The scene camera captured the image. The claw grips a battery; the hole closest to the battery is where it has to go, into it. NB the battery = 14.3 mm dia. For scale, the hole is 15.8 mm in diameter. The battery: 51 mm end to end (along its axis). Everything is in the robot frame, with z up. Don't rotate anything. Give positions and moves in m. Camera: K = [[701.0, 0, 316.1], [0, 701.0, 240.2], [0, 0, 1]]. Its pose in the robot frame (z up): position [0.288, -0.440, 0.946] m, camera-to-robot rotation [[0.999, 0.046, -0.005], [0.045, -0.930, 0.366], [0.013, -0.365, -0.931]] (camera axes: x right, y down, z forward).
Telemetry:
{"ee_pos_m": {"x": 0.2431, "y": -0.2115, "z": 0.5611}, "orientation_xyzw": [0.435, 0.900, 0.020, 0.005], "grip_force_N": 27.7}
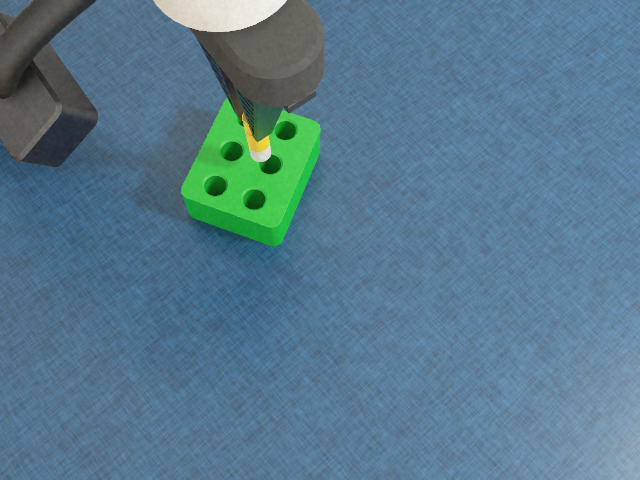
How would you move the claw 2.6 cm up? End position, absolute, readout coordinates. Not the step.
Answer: {"x": 0.2431, "y": -0.2115, "z": 0.5871}

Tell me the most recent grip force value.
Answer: 27.7 N

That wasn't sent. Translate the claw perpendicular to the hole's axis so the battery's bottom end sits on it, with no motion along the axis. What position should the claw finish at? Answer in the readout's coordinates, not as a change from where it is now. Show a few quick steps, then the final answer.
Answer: Now at {"x": 0.2431, "y": -0.2115, "z": 0.5611}
Move by {"x": 0.0050, "y": 0.0030, "z": 0.0000}
x: 0.2431 + 0.0050 = 0.2481
y: -0.2115 + 0.0030 = -0.2085
z: 0.5611 + 0.0000 = 0.5611
Final answer: {"x": 0.2481, "y": -0.2085, "z": 0.5611}
